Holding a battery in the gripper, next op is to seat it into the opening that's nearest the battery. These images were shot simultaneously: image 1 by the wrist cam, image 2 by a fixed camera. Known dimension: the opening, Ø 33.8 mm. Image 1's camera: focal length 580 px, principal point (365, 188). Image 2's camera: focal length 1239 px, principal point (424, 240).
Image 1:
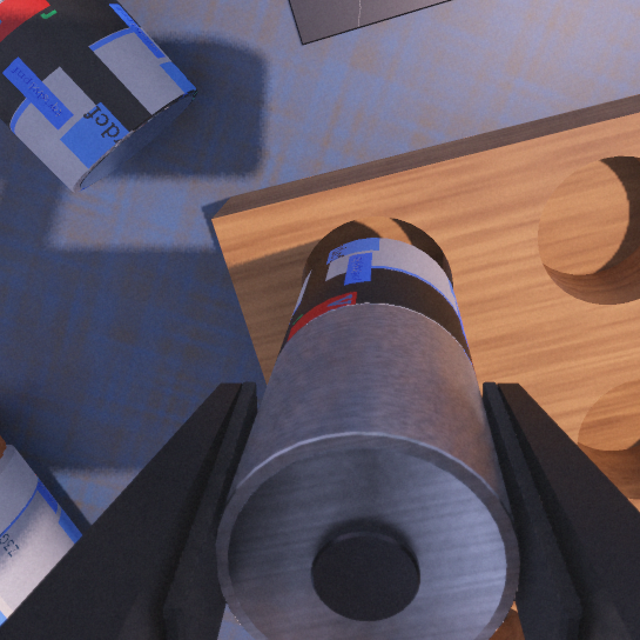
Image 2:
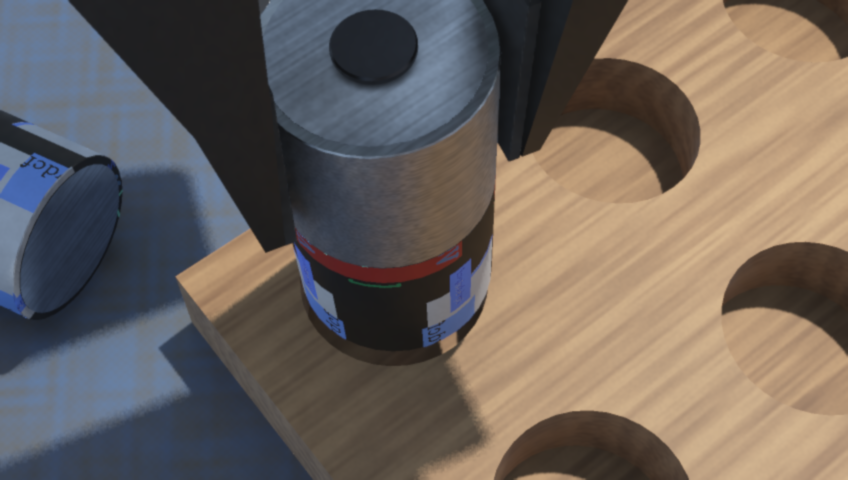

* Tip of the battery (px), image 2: (396, 264)
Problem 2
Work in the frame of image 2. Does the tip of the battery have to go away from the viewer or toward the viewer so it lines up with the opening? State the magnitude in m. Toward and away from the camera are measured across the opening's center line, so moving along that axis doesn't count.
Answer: 0.0014 m away
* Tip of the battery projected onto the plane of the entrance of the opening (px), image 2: (396, 286)
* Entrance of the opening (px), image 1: (377, 289)
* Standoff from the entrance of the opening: 0.0083 m
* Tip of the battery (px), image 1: (377, 312)
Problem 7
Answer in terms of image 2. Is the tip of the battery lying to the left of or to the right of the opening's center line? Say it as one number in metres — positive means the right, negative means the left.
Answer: 0.0004
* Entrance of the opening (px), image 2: (394, 279)
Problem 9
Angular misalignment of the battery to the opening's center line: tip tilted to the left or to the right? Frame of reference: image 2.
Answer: Right
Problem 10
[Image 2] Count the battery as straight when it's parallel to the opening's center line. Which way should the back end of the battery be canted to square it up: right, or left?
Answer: It should be canted right.
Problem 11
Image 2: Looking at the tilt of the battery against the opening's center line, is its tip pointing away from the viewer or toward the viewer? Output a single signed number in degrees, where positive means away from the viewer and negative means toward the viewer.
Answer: 1
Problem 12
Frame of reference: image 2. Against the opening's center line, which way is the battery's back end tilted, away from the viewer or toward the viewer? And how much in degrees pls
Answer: 1° toward
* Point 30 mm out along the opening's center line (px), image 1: (380, 361)
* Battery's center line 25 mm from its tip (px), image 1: (374, 379)
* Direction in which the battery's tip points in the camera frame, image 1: [0.04, -0.24, 0.97]
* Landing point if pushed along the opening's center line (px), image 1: (376, 295)
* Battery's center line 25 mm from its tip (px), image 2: (388, 190)
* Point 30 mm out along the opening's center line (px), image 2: (392, 192)
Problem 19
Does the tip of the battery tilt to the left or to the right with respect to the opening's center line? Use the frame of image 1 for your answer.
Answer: Right
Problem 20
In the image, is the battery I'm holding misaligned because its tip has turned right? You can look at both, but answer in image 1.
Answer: Yes
